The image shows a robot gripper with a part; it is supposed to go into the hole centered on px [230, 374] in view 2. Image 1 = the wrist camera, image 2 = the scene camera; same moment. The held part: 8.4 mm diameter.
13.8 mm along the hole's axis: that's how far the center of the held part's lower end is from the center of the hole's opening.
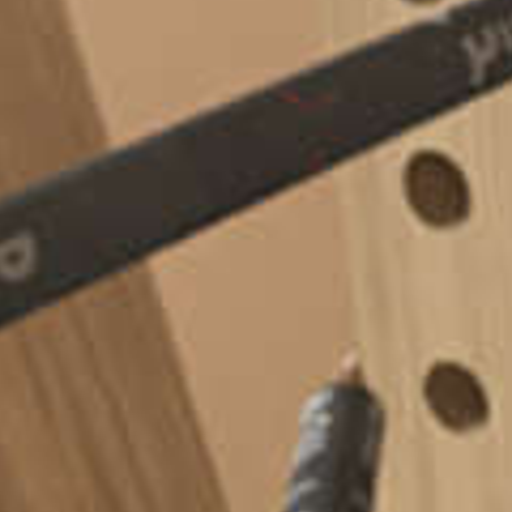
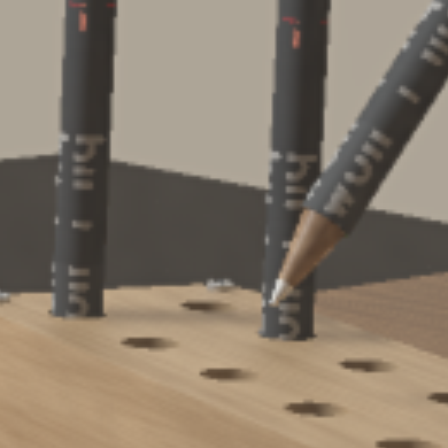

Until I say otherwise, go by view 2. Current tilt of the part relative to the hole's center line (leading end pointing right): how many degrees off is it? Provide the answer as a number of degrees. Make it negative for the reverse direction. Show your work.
Leading end at (272, 304)
30 mm back along its center line: (379, 136)
If it were straight, that would be at (282, 104)
The difference has a component of 99.0 px right
At about 6.75 px/mm, that's 99.0 / 6.75 = 14.7 mm
Its rear end leans asin(14.7 / 30) = 29° that way, so its leading end points left
Answer: -29
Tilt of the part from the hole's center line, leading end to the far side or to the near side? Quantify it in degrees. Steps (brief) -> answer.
If it were straight, the part would be seen about 80° from end-on
It's seen about 98° from end-on
Its rear end leans 98 - 80 = 18° to the far side, so its leading end points to the near side
Answer: near side, 18°
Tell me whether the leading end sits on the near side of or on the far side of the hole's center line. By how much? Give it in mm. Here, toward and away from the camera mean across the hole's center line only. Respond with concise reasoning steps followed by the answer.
View 2: leading end at (272, 304), hole at (230, 374)
View 1: leading end at (355, 359), hole at (436, 190)
Let g be the gap along the axis, d the offset away from view 2's camera, and s the offset to the right in view 2
s ≈ 5.8 mm
In view 2 it looks 10.7 mm out along the axis: 0.98 g + 0.2 d = 10.7
In view 1 it looks 16.3 mm out along the axis: 0.67 g - 0.64 d - 0.37 s = 16.3
Solving: g = 13.8 mm, d = -14.3 mm
Answer: near side, 14.3 mm
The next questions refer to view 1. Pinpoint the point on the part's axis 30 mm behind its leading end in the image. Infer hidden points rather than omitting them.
(333, 487)
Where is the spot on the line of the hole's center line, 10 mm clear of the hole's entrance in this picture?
(380, 220)
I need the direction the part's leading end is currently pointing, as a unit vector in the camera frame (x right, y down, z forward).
[-0.02, -0.48, 0.88]
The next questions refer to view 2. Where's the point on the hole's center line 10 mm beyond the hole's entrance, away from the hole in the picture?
(233, 310)
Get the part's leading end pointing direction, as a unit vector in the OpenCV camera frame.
[-0.54, 0.83, -0.15]
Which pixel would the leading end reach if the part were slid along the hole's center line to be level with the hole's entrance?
(267, 396)
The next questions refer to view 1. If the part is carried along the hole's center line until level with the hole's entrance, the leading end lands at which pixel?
(432, 314)
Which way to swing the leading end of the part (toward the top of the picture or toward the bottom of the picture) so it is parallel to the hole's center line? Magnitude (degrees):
down, 17°
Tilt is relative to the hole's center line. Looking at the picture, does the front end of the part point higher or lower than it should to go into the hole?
higher
